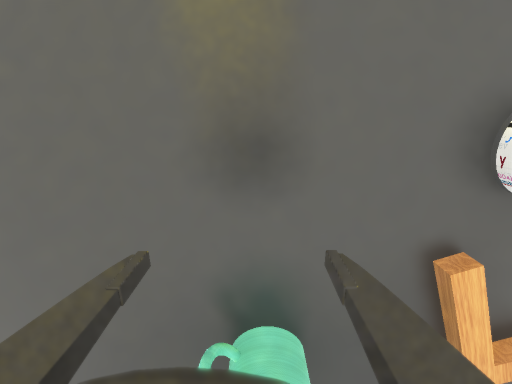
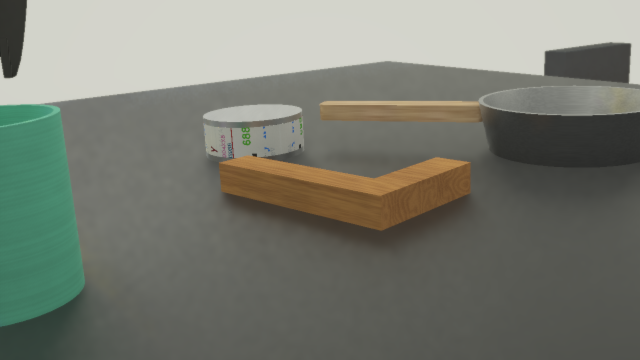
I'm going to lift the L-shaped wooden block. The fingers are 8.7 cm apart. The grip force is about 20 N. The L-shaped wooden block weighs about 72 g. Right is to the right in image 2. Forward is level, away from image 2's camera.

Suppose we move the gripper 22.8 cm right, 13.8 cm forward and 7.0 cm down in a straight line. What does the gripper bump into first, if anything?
The can
